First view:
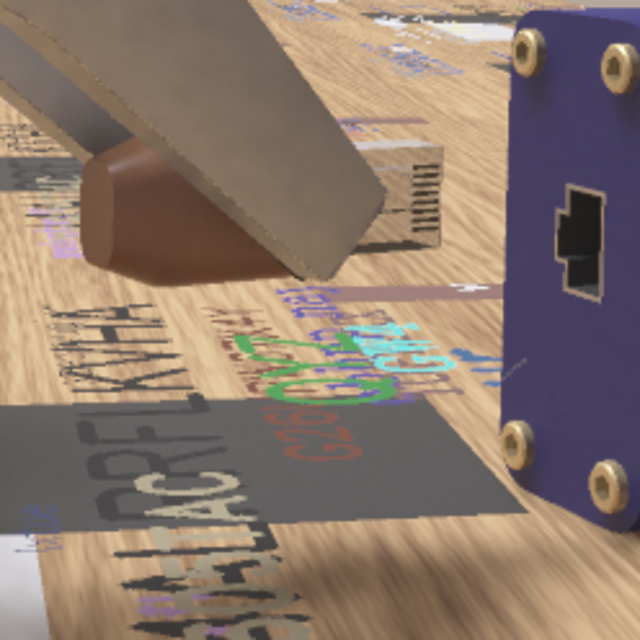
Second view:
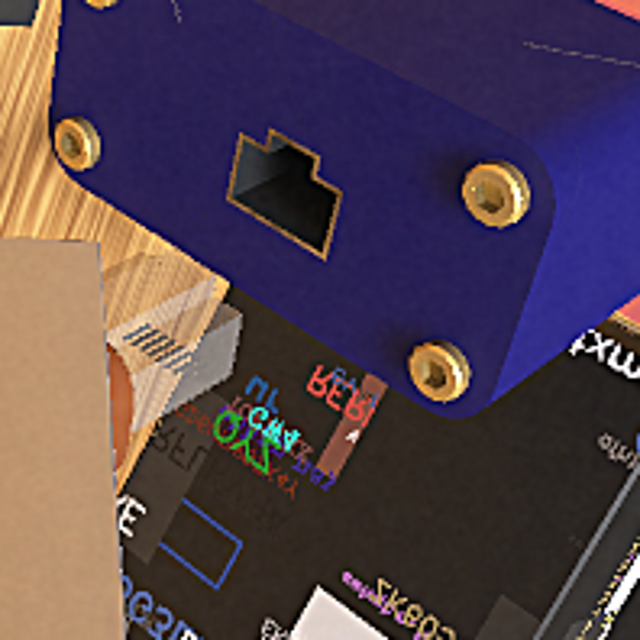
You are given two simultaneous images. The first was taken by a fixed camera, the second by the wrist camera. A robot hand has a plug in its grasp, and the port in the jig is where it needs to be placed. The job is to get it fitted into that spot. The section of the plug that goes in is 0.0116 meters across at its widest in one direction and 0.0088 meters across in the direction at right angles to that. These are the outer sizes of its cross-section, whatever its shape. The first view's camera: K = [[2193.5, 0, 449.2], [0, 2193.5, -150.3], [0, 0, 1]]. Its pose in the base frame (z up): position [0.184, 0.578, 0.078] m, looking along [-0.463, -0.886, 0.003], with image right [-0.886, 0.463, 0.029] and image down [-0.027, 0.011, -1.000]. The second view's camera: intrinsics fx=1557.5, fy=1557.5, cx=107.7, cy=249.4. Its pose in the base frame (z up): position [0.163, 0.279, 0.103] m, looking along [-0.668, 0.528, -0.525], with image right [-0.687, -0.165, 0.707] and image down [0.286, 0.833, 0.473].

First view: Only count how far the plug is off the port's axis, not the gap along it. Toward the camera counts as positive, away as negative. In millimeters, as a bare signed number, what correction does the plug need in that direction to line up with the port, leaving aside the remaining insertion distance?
-2

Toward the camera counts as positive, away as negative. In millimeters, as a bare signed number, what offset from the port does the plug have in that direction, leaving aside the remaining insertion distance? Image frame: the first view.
2

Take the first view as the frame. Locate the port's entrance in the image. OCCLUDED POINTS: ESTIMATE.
(584, 242)

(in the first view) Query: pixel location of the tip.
(428, 193)

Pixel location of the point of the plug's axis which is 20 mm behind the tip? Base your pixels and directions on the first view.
(270, 202)

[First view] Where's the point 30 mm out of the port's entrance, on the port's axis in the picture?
(363, 259)

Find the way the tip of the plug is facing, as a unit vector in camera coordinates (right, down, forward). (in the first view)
[0.86, 0.03, 0.51]

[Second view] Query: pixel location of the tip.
(188, 311)

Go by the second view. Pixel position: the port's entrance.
(282, 195)

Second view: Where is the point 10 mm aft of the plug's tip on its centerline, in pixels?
(108, 354)

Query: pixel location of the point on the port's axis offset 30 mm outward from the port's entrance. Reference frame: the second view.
(66, 302)

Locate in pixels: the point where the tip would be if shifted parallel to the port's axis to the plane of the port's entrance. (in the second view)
(339, 230)

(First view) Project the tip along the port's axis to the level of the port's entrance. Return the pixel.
(586, 183)
